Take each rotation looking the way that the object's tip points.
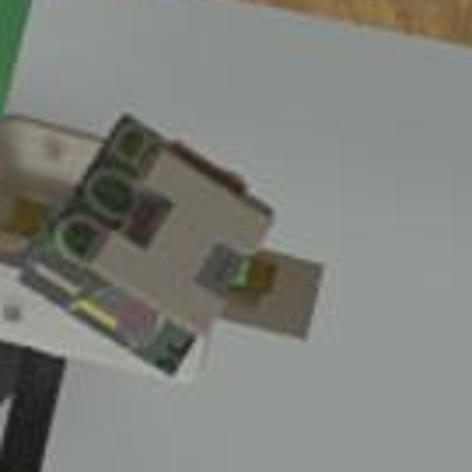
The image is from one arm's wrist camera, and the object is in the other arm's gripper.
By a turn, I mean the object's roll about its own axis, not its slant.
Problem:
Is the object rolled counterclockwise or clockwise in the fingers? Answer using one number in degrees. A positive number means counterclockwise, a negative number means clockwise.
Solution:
18

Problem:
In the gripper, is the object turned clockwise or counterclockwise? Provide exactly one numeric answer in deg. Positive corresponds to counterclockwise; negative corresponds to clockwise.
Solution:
18
